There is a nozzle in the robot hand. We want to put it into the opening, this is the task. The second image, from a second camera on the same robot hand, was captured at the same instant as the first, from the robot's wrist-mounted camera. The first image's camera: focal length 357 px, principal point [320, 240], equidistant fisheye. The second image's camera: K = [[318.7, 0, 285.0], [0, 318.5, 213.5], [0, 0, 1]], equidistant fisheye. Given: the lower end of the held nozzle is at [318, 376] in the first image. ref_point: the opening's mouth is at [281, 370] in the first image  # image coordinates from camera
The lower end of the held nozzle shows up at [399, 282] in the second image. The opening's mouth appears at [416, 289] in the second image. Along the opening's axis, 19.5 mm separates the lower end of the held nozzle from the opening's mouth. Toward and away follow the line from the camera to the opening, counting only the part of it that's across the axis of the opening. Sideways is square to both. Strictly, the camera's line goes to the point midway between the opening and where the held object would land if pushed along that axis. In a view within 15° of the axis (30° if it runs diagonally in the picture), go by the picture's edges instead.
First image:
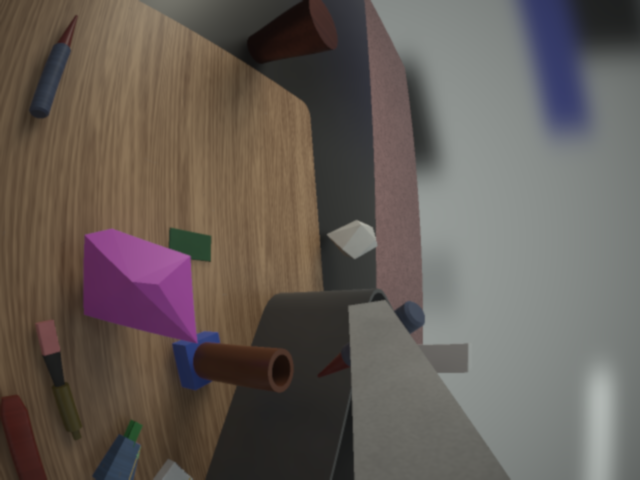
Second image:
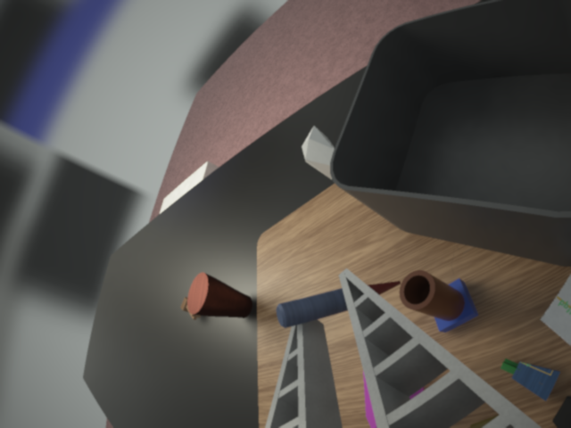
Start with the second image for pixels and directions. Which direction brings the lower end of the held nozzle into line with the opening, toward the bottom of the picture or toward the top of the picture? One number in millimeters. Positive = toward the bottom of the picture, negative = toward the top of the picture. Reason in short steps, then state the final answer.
Tip at [399, 282], opening at [416, 289]
Gap along the axis ≈ 19.5 mm
Pushed straight in, it lands at [418, 291]
Its miss has a component of 0.6 px toward the bottom of the picture
Scale that way ≈ 2.03 px/mm
Offset = 0.6 / 2.03 = 0.3 mm
Answer: -0.3

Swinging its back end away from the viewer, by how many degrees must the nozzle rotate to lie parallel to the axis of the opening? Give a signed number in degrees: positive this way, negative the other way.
-13

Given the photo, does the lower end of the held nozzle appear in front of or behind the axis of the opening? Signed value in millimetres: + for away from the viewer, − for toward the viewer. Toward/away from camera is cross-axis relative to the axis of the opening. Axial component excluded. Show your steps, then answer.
The second image: tip at [399, 282], opening at [416, 289]
The first image: tip at [318, 376], opening at [281, 370]
Let g be the gap along the axis, d the offset away from the second image's camera, and s the offset downward in the second image
s ≈ 0.3 mm
In the second image it looks 8.5 mm out along the axis: 0.49 g + 0.87 d = 8.5
In the first image it looks 15.8 mm out along the axis: 0.83 g + 0.23 d - 0.51 s = 15.8
Solving: g = 19.6 mm, d = -1.3 mm
Answer: -1.3

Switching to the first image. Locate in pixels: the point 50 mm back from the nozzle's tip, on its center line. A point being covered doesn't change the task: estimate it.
[402, 321]

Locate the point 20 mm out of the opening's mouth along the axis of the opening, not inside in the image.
[320, 374]

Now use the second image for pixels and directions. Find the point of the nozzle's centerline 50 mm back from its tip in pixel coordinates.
[295, 312]

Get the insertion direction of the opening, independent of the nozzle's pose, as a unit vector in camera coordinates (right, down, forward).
[0.74, 0.38, 0.56]

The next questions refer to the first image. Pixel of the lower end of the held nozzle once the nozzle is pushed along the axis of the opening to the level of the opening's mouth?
[280, 372]
